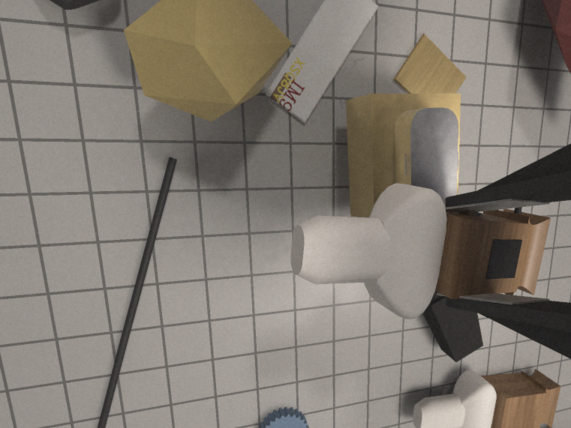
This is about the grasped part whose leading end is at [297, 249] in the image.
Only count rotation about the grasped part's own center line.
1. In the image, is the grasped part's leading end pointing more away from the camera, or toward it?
Toward

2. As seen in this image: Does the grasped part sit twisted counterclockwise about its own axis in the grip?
No
